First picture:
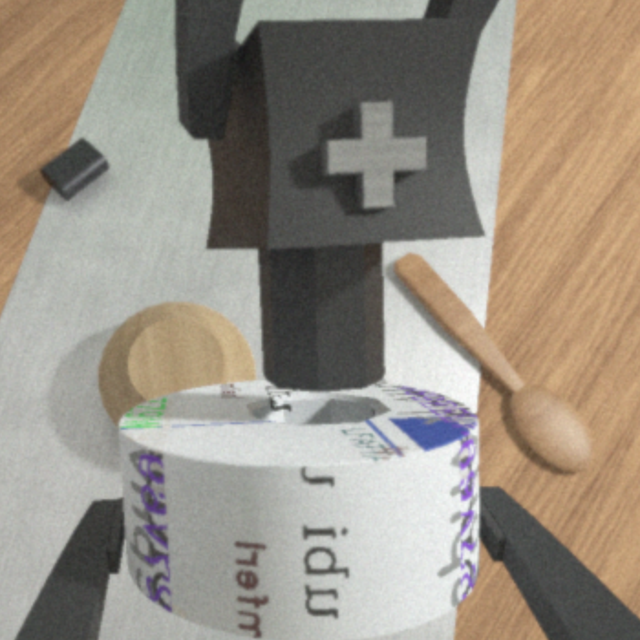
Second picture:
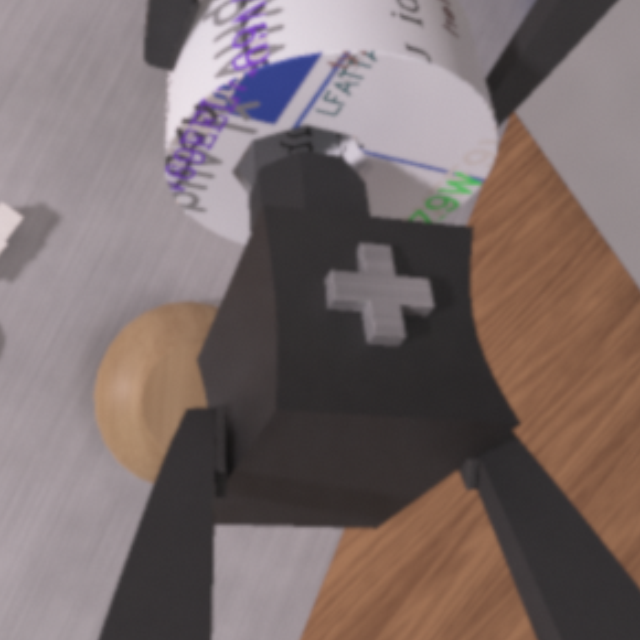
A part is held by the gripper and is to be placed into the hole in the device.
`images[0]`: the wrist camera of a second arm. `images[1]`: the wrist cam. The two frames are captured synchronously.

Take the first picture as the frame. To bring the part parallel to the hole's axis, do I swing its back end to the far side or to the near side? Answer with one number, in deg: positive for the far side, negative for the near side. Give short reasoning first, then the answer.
Tip at (323, 380)
50 mm back along its center line: (313, 82)
If it were straight, that would be at (313, 83)
The difference has a component of 0.9 px to the near side
At about 1.42 px/mm, that's 0.9 / 1.42 = 0.6 mm
Its back end leans asin(0.6 / 50) = 1° that way, so its tip points to the far side
So: 1
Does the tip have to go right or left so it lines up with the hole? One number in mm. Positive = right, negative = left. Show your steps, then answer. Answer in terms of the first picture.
Tip at (323, 380), hole at (316, 407)
Gap along the axis ≈ 5.4 mm
Pushed straight in, it lands at (324, 410)
Its miss has a component of 7.6 px right
Scale that way ≈ 5.75 px/mm
Offset = 7.6 / 5.75 = 1.3 mm
So: -1.3
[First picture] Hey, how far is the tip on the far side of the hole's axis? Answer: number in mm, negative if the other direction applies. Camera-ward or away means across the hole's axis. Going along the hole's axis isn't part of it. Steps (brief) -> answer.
The first picture: tip at (323, 380), hole at (316, 407)
The second picture: tip at (305, 185), hole at (302, 170)
Let g be the gap along the axis, d the offset away from the first picture's camera, and s the offset to the right in the first picture
s ≈ 1.3 mm
In the first picture it looks 4.7 mm out along the axis: 0.97 g + 0.23 d = 4.7
In the second picture it looks 0.4 mm across the axis (right is positive): -0.61 d - 0.79 s = 0.4
Solving: g = 5.4 mm, d = -2.3 mm
So: -2.3
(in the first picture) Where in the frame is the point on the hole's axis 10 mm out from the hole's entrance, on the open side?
(314, 352)
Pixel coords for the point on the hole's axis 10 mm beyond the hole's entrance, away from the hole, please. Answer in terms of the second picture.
(306, 214)
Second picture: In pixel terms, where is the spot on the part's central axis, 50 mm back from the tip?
(334, 465)
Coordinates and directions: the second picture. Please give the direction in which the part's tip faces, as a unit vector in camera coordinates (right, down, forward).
[-0.03, -0.81, 0.58]
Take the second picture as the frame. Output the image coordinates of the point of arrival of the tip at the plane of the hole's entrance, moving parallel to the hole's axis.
(303, 161)
